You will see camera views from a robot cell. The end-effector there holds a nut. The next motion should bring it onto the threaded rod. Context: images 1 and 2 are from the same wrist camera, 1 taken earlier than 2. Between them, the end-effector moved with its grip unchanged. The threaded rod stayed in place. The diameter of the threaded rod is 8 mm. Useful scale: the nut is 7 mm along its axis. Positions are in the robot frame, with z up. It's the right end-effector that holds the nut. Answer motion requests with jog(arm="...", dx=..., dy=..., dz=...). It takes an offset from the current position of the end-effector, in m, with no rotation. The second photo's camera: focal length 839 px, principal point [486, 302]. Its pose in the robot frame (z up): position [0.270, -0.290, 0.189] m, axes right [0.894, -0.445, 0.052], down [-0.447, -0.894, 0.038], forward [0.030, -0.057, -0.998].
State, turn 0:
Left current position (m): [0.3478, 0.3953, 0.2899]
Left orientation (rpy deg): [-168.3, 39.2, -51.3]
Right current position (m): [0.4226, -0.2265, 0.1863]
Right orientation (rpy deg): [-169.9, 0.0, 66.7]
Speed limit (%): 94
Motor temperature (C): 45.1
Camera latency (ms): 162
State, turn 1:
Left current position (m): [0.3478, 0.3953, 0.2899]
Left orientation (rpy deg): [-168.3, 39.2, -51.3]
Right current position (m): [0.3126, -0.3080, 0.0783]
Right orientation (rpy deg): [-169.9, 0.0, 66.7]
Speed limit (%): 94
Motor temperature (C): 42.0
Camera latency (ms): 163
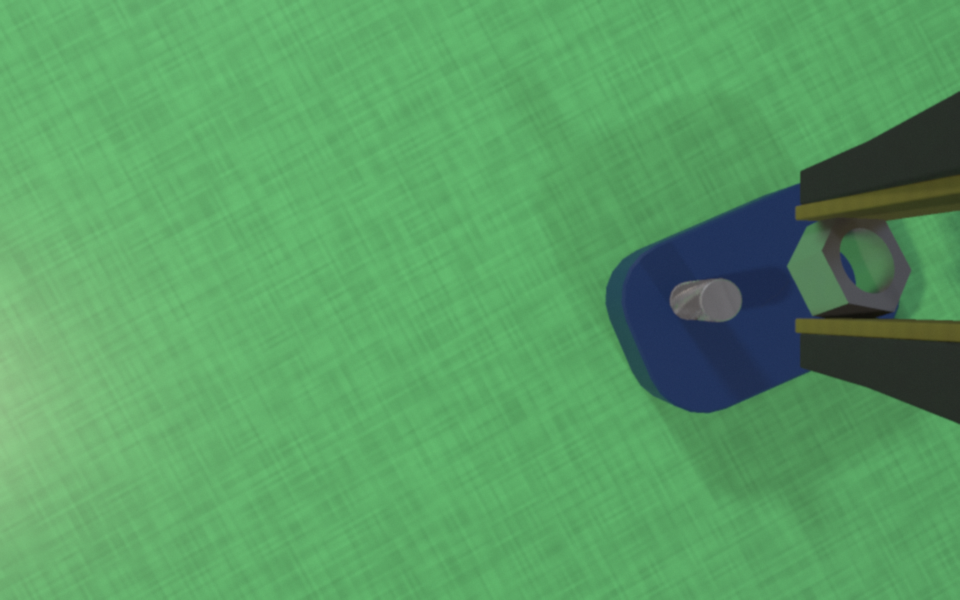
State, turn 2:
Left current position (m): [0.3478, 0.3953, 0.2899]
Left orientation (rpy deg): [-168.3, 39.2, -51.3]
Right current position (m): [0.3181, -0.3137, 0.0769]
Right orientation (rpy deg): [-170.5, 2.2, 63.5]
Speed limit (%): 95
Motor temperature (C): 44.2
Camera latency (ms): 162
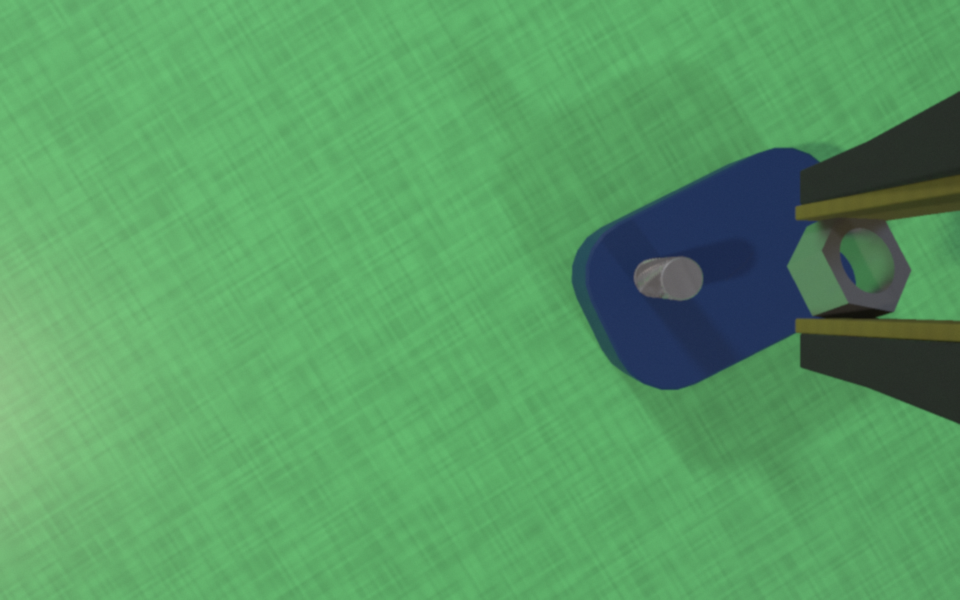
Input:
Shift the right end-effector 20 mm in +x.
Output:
jog(arm="right", dx=0.0200, dy=0.0000, dz=0.0000)
